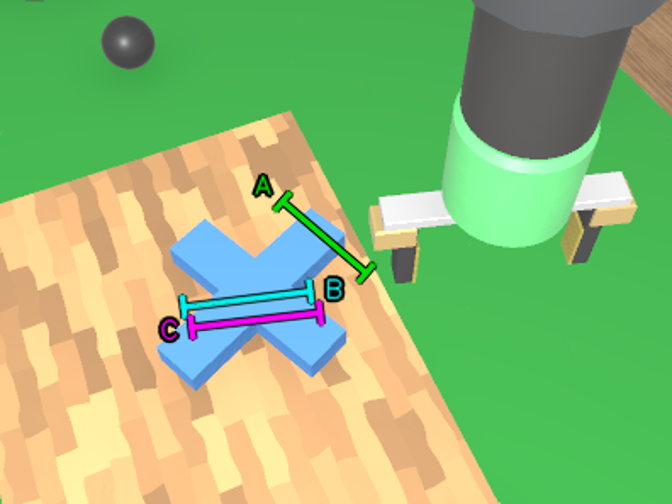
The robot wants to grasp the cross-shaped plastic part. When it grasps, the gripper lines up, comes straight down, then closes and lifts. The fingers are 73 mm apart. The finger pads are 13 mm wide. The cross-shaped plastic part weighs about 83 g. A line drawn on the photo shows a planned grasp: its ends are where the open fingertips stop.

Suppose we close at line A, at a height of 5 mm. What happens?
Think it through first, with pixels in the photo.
Open fingertips: (282, 201) and (366, 272)
Way in: clear.
The fingers overlap it by 10 mm from their tips.
Width at the pads: 28 mm
Once gripped, the pads press on it head-on.
Weight: about 83 g
Center of mass: (256, 294), 58 mm horizontally from the middle of where it's gripped
The pads can hold that.
Answer: It's held firmly, and lifts cleanly.
